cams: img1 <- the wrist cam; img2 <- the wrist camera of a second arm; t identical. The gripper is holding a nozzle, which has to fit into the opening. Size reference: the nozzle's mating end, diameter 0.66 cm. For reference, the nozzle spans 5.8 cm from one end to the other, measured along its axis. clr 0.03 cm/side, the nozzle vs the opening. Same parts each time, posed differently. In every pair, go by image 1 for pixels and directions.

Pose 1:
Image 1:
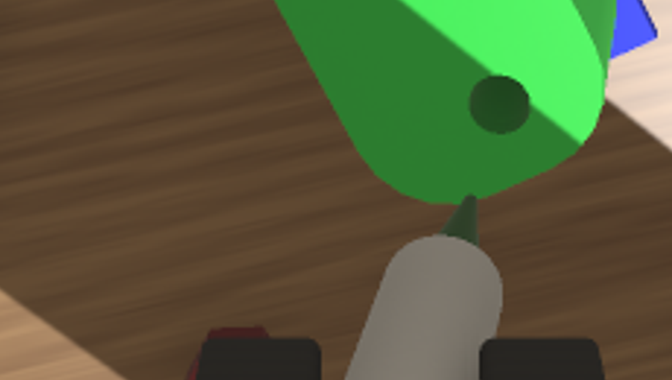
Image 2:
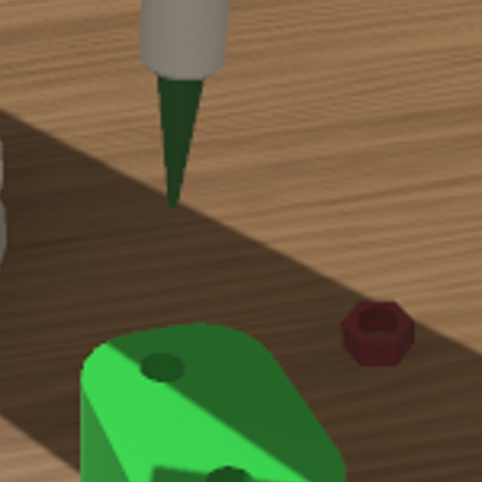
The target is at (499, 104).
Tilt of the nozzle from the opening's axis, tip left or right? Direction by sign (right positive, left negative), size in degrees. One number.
0
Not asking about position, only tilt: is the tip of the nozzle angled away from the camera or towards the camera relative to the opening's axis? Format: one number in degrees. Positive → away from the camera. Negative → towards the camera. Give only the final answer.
0
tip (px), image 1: (470, 200)
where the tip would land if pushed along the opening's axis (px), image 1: (499, 106)

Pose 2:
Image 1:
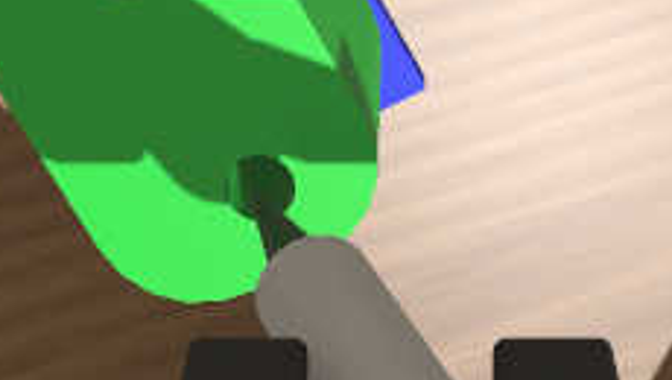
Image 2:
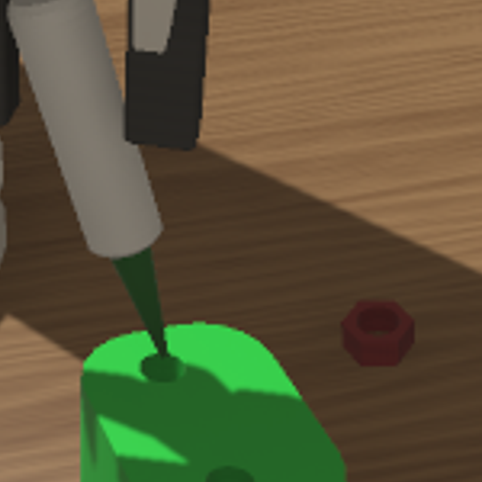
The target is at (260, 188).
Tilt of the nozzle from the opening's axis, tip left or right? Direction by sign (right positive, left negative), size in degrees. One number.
-18
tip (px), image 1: (256, 198)
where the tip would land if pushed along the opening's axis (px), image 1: (258, 188)

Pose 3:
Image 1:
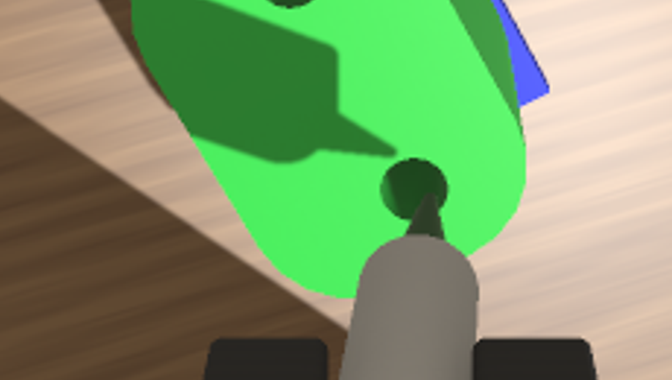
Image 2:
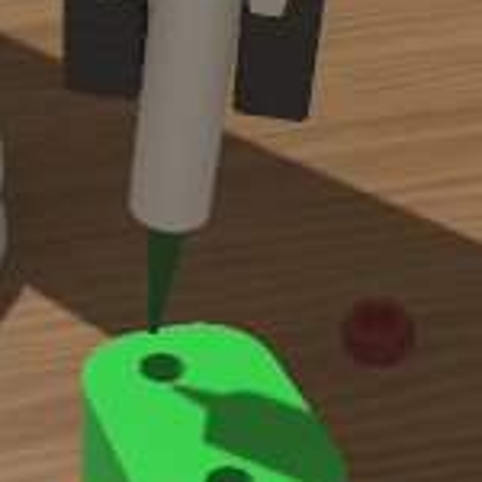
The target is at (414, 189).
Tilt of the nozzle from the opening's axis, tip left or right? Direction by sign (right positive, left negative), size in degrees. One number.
4
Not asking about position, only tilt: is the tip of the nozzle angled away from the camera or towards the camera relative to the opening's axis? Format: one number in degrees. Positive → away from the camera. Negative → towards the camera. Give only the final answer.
1
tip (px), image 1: (430, 198)
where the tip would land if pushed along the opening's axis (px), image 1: (428, 165)

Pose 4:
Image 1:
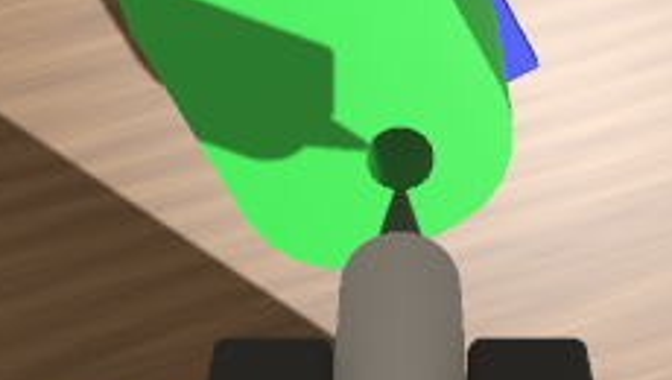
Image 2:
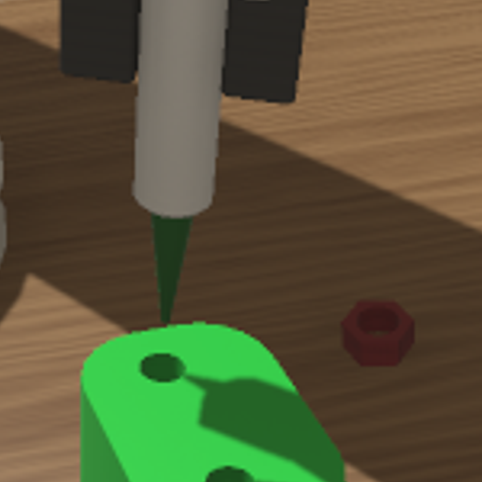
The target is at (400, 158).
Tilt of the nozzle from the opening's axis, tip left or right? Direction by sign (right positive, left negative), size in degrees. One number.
0
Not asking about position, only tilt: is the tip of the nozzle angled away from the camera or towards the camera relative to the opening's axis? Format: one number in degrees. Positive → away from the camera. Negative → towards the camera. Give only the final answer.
0
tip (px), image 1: (400, 192)
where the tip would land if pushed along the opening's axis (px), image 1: (400, 158)

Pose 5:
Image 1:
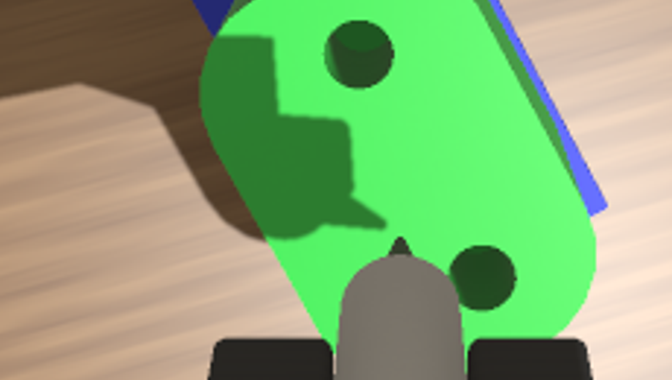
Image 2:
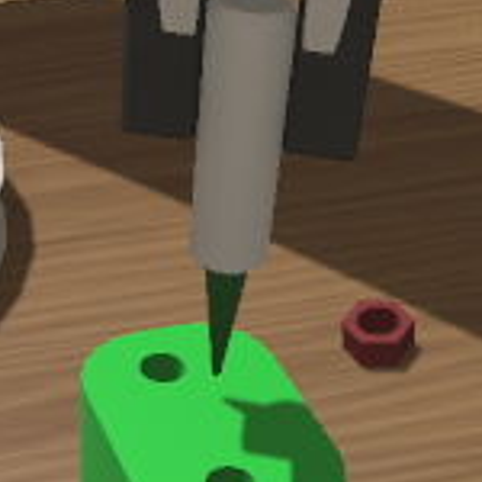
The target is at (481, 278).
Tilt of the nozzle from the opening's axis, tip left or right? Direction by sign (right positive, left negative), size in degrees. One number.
0
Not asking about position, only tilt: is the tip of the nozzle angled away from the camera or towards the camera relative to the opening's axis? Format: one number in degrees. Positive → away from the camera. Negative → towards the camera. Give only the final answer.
0
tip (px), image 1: (400, 243)
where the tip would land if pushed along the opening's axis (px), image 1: (400, 231)

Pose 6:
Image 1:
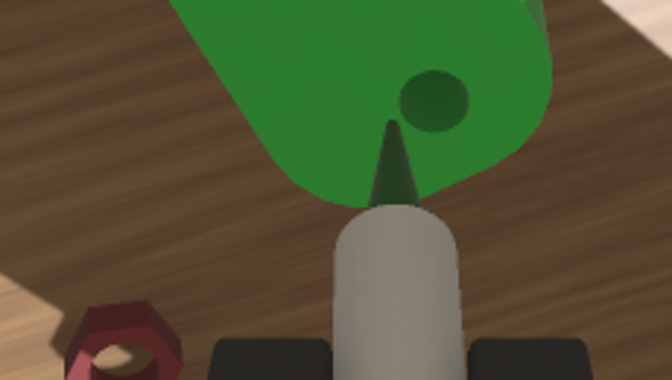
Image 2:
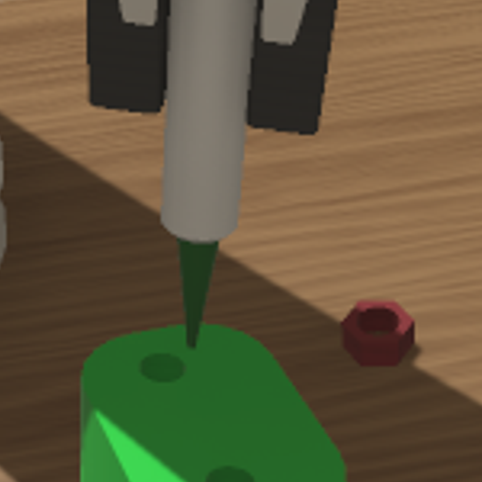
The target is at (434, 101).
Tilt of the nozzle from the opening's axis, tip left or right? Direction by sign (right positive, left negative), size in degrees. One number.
-1
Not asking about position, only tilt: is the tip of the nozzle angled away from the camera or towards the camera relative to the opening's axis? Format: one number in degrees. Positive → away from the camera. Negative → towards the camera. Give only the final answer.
-2
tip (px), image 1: (392, 125)
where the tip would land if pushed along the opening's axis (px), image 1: (392, 101)
